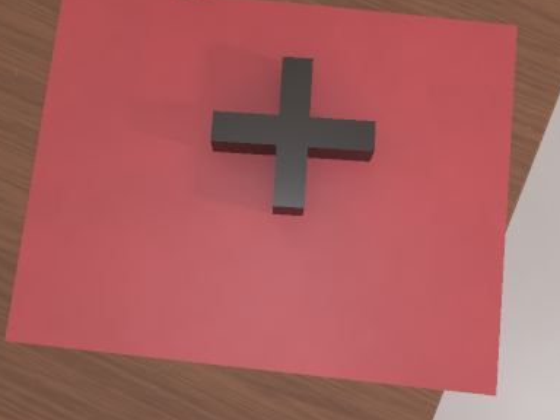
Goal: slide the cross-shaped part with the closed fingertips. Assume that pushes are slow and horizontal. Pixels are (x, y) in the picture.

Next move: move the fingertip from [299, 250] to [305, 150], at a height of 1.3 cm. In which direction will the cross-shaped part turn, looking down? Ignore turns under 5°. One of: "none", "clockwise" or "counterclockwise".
counterclockwise
